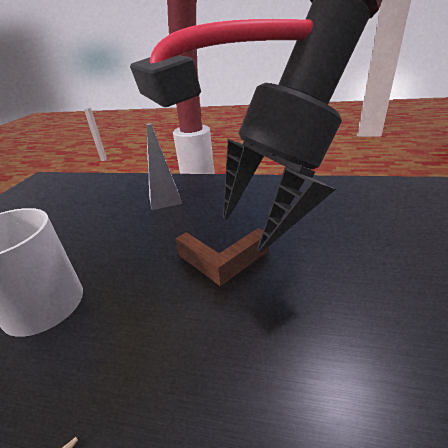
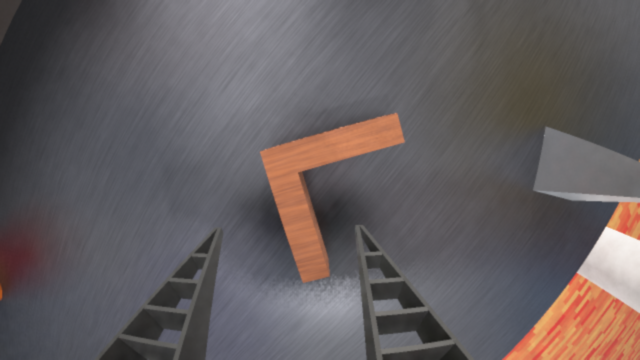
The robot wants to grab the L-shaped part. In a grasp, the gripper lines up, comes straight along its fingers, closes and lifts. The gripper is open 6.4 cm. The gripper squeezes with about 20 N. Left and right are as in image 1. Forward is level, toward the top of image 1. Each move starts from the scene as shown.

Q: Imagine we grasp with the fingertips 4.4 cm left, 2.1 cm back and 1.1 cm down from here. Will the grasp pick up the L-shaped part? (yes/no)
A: no

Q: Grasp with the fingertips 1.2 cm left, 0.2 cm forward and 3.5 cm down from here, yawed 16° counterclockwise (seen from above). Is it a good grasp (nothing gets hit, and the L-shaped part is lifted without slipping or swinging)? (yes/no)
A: yes

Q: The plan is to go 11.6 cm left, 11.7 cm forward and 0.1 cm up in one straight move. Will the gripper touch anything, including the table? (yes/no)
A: yes

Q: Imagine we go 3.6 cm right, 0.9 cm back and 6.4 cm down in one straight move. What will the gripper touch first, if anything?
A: The L-shaped part

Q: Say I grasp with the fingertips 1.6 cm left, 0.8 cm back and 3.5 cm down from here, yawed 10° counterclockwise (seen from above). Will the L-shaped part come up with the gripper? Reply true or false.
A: true

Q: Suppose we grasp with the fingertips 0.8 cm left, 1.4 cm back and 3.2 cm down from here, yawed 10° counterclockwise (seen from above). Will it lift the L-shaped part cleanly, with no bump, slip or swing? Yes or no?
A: Yes
